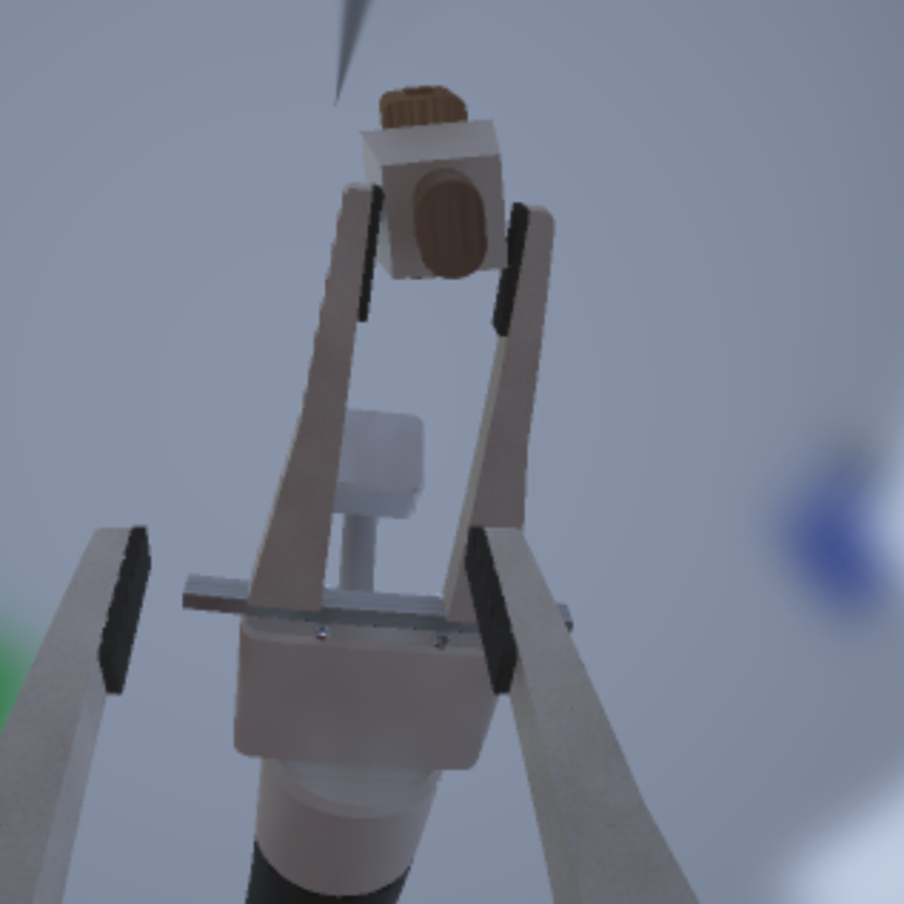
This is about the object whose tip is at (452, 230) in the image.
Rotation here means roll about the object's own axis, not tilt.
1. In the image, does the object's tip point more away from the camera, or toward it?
Toward

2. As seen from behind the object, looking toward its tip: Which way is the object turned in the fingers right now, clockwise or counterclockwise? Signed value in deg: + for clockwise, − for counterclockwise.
+13

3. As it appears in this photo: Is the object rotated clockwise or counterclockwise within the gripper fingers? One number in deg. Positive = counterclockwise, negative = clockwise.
+13
